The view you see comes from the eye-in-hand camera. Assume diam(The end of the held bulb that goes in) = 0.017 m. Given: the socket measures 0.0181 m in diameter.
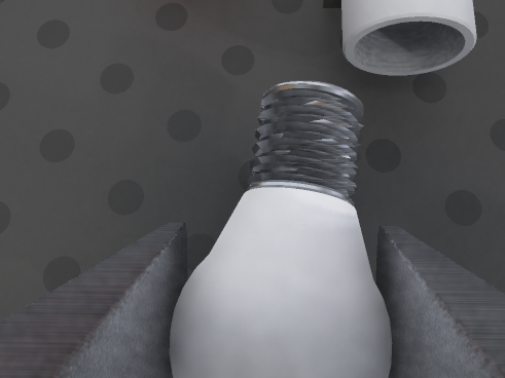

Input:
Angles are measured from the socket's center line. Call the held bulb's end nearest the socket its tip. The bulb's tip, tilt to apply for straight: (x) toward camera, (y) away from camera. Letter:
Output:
x
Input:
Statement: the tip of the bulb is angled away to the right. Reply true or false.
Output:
true
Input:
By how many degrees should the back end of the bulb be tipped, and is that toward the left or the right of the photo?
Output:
7°, toward the right.
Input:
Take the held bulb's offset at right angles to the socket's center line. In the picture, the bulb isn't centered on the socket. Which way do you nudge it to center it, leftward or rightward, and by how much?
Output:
Rightward, 16 mm
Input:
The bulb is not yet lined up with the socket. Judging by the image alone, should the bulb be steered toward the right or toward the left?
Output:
Toward the right
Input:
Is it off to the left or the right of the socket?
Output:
left
